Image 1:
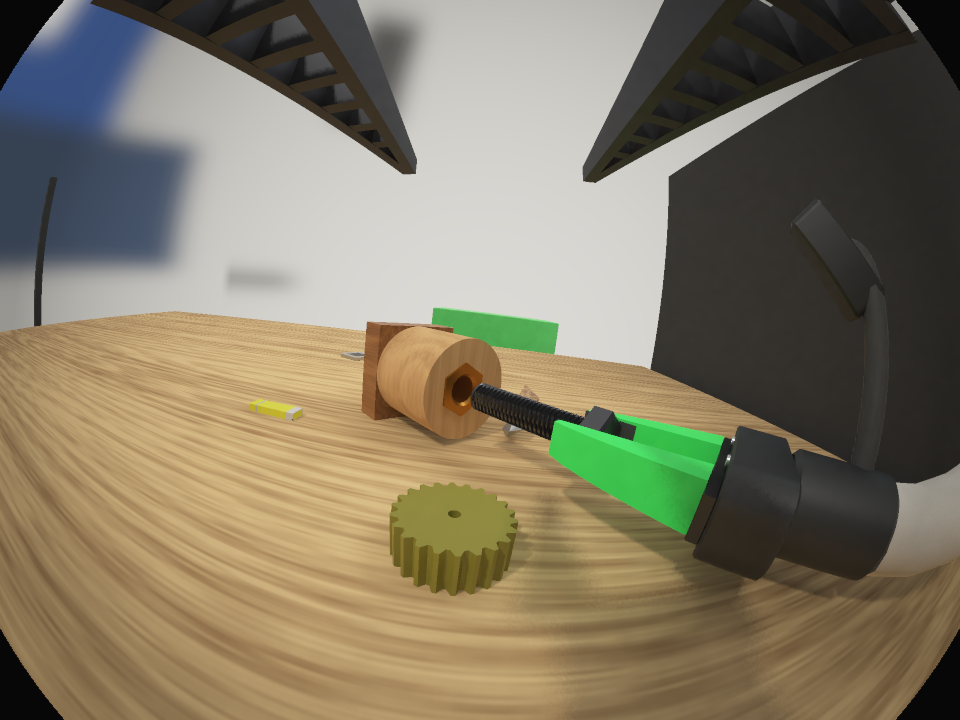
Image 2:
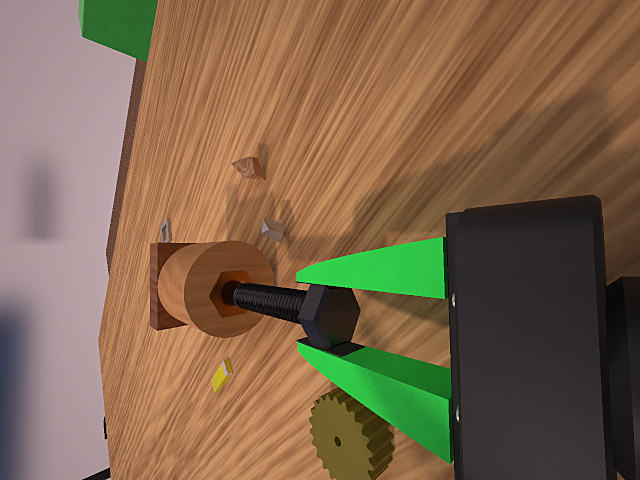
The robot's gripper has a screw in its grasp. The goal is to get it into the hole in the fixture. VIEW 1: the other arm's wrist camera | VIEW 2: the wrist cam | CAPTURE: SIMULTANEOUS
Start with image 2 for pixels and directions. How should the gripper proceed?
It's lined up and straight, so push it straight in.

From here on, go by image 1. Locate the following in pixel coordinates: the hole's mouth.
[464, 390]

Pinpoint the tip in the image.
[480, 396]

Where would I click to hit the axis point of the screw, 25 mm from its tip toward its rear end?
[507, 406]

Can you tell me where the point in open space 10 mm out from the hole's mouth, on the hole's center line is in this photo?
[473, 393]

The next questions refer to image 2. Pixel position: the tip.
[244, 295]

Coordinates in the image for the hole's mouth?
[234, 293]

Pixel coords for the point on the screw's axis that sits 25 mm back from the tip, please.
[262, 299]

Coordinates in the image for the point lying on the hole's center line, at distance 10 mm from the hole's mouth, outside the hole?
[240, 294]

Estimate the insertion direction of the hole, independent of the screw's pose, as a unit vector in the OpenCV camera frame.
[-0.69, 0.04, 0.72]

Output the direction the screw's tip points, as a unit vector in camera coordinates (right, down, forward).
[-0.69, 0.04, 0.72]

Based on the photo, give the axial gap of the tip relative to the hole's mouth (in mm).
16.4

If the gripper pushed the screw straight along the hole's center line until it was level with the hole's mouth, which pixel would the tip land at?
[234, 293]

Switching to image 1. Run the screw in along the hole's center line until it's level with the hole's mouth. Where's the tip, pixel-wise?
[464, 390]
